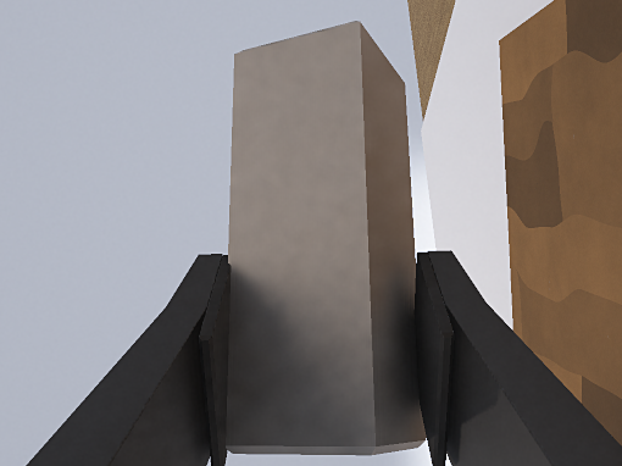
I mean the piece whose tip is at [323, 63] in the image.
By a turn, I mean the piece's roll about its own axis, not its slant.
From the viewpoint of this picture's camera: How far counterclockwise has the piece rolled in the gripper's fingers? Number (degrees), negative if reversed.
+24
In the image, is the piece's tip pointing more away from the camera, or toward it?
Away
